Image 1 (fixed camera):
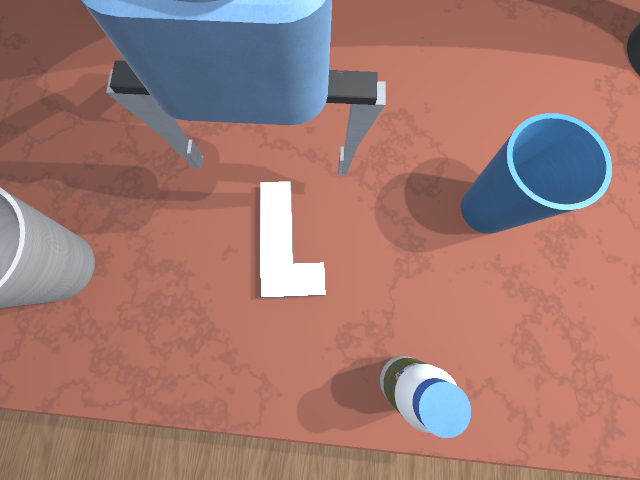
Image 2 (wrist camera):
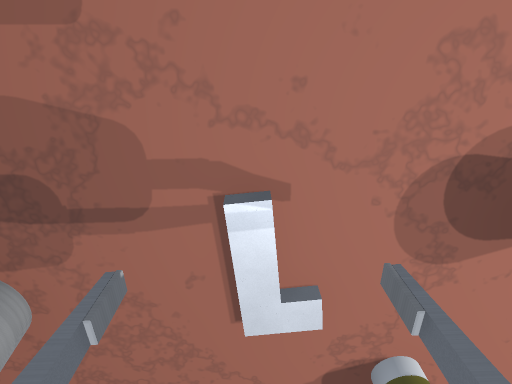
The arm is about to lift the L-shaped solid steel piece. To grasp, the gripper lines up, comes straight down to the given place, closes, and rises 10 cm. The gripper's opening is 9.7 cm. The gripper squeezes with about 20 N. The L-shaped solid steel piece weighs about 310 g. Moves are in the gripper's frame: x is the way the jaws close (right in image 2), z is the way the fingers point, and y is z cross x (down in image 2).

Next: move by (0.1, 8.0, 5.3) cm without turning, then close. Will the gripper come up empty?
No.

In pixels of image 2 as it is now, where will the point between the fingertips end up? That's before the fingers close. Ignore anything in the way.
(256, 320)
